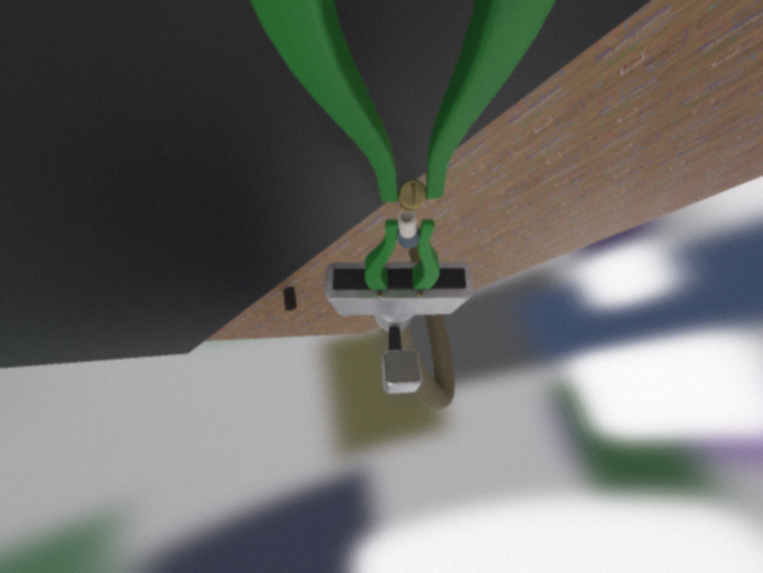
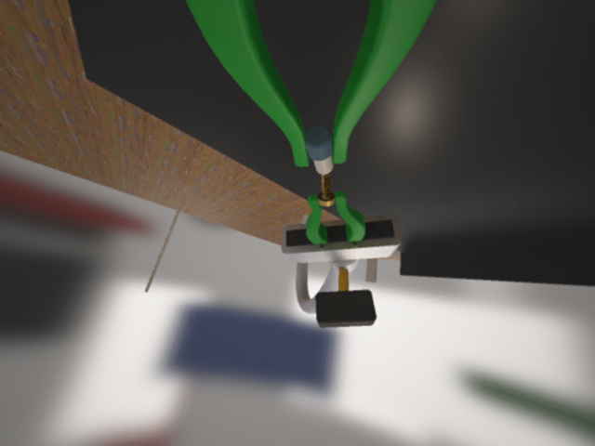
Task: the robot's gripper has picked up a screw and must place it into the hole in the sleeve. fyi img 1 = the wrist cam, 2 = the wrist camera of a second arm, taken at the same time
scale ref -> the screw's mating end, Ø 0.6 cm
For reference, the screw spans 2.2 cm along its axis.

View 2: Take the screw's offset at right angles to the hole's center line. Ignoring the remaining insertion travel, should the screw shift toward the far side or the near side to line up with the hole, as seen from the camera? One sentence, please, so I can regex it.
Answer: It should shift toward the near side.
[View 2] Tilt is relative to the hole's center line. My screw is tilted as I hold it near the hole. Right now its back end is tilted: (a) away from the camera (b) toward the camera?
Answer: b
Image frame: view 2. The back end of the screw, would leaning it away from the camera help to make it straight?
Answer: Yes
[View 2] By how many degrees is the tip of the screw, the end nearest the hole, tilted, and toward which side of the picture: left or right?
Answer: 12° to the right
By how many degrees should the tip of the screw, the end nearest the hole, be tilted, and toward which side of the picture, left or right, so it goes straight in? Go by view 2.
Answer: 12° to the left
